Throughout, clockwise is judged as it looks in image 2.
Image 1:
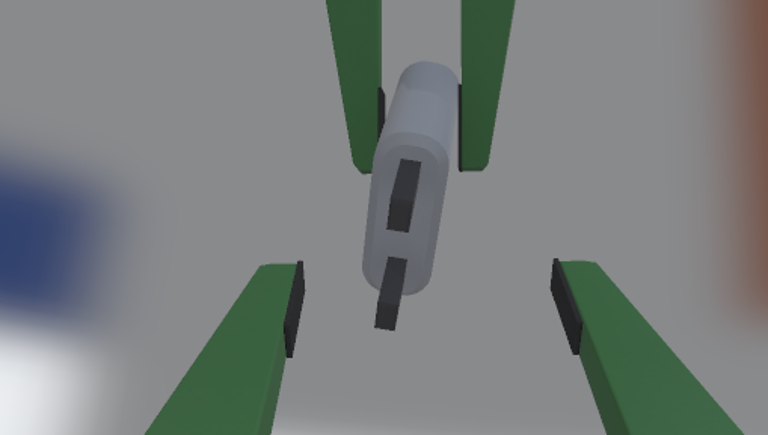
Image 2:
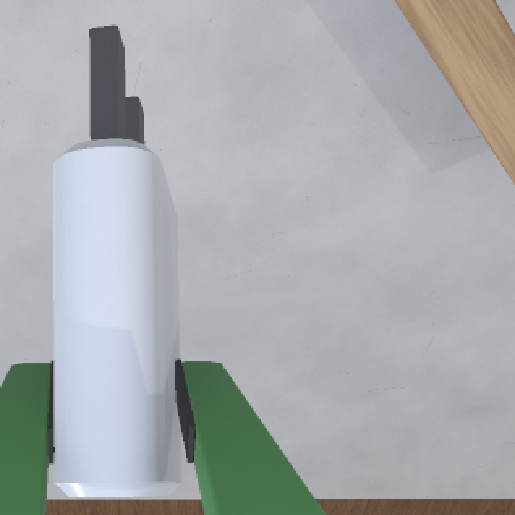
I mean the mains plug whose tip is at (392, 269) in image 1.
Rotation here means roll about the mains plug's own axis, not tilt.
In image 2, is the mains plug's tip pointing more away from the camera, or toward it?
Away
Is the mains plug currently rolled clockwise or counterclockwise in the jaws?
Counterclockwise
